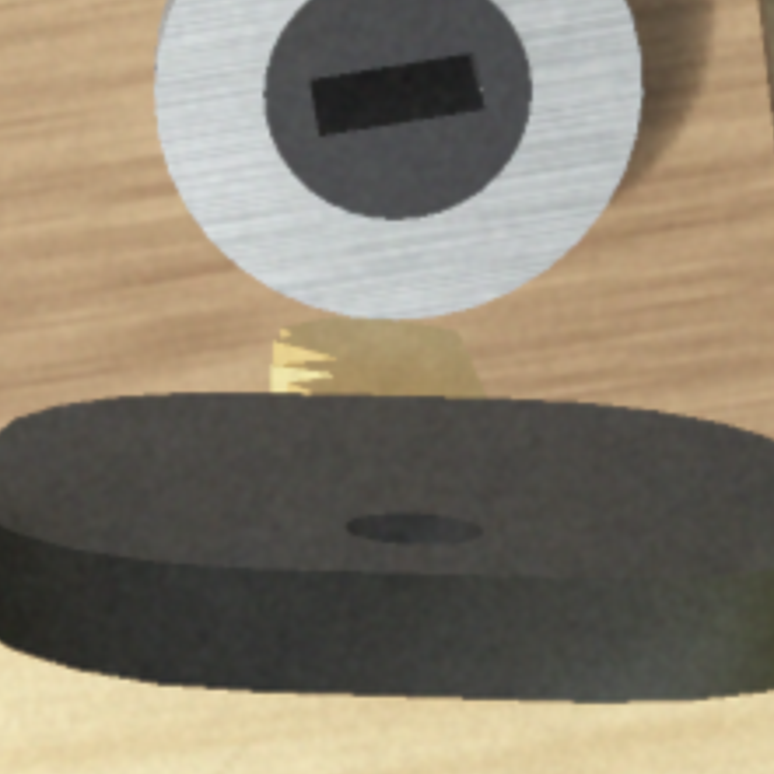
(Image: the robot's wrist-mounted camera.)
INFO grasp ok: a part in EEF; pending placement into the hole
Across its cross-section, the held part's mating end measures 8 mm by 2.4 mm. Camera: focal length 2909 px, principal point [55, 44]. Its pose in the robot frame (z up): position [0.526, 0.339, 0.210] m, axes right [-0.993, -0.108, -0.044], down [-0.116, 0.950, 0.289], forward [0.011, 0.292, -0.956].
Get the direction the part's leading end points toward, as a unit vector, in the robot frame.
[-0.05, 0.22, -0.97]

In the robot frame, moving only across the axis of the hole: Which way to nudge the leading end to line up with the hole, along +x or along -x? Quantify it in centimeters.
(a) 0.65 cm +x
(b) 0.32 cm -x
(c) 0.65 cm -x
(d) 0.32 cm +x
b

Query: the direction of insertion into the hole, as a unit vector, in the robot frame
[0.00, 0.00, -1.00]

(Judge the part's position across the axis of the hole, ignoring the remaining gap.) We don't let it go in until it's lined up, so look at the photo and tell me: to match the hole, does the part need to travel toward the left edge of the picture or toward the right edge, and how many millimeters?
Toward the right edge, 3.9 mm

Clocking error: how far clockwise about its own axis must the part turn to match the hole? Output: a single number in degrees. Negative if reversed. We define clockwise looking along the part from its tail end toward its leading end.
-11

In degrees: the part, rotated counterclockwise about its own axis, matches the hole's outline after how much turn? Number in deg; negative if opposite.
+11

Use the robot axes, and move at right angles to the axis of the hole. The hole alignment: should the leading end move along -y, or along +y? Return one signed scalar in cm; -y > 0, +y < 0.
+0.27

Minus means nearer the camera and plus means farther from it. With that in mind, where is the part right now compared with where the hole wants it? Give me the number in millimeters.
+1.6 mm

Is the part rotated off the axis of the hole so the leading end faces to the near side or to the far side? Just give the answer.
far side

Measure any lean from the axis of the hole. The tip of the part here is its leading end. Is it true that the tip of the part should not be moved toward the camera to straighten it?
No

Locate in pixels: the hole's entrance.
[397, 94]

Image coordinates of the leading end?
[359, 345]

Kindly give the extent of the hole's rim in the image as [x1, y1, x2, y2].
[309, 51, 485, 136]

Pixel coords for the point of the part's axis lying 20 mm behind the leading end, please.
[379, 436]

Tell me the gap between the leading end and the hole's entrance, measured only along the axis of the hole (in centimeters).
2.85

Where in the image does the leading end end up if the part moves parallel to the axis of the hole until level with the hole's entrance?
[329, 135]

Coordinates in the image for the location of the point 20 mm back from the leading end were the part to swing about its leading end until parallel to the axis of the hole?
[389, 556]
